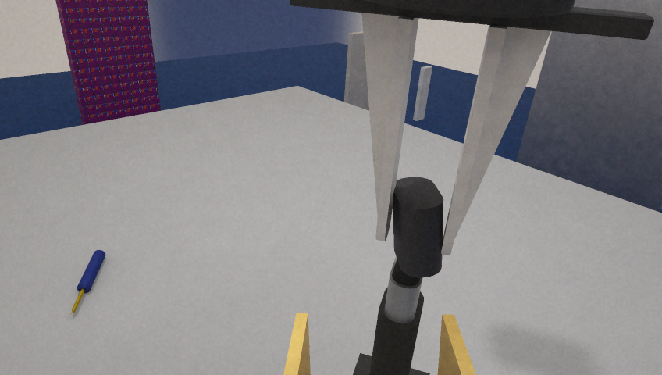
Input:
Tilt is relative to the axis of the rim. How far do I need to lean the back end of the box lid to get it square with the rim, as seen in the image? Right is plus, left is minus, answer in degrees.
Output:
9°
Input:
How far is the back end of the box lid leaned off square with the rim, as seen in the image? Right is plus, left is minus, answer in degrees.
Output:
-9°
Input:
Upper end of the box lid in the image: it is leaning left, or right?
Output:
left
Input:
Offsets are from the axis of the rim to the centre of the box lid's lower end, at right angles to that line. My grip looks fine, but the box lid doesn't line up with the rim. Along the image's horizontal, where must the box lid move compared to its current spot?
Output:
To the left of it.
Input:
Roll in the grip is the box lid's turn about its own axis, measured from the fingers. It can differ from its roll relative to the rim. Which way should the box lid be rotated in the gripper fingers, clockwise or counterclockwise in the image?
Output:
Clockwise
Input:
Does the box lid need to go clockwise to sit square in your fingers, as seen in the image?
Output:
Yes
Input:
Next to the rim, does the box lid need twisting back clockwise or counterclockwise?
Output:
clockwise
